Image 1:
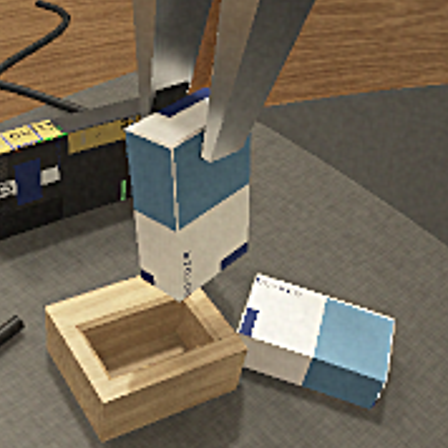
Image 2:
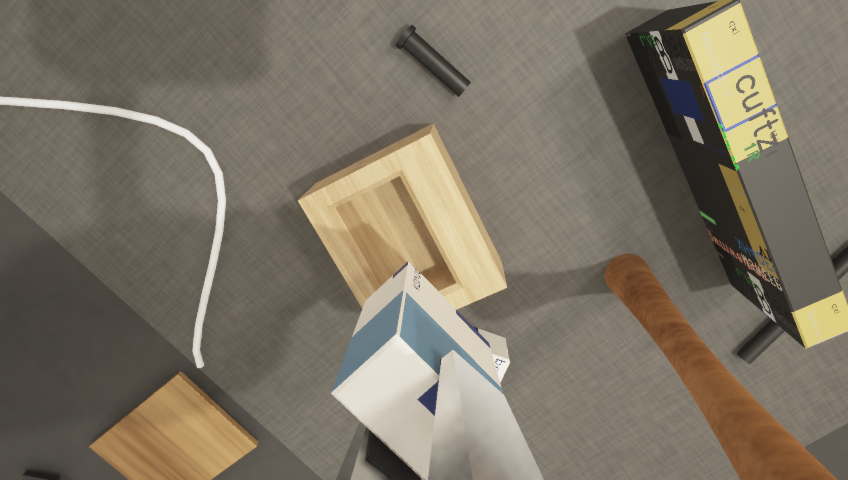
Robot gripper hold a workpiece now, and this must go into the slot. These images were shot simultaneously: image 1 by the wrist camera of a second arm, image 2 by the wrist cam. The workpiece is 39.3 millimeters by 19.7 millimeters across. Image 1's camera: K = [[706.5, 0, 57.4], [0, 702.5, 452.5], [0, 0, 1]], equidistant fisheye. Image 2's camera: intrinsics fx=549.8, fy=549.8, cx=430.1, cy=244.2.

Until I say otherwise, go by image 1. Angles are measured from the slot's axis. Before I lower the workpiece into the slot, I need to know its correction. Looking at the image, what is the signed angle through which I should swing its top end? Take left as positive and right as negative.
-8°
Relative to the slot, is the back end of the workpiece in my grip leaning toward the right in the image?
No
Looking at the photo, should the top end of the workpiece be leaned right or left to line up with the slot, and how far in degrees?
Right, 8°
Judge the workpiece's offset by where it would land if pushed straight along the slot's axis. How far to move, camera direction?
15.1 mm toward the camera.
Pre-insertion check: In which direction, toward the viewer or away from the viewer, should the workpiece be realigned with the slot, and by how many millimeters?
Toward the viewer, 15.1 mm
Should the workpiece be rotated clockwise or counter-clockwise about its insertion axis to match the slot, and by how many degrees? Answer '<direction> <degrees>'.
clockwise 17
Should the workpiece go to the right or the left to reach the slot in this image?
The left
